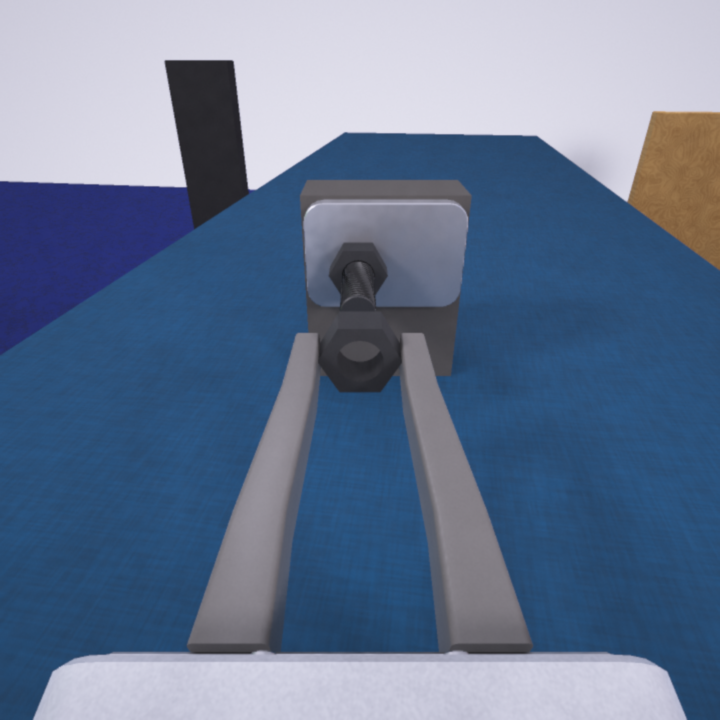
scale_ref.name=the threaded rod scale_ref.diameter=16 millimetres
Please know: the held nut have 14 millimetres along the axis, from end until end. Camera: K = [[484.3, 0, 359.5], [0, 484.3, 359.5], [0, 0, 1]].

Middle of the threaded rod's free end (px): (357, 313)
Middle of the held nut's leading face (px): (360, 342)
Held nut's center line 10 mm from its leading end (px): (360, 356)
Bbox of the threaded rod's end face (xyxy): [340, 297, 374, 328]
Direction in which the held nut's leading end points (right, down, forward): [0.00, -0.52, 0.86]
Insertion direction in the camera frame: [0.00, -0.52, 0.86]
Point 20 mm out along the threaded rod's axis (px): (357, 335)
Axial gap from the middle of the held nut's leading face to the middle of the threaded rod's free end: 29.3 mm
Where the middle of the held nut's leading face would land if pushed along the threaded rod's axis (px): (360, 308)
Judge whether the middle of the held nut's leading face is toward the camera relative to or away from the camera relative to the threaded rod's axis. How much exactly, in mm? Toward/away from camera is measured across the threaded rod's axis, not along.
1.9 mm toward
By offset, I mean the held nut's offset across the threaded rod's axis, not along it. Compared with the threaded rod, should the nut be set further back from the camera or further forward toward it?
Further back
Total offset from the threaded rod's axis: 2.1 mm
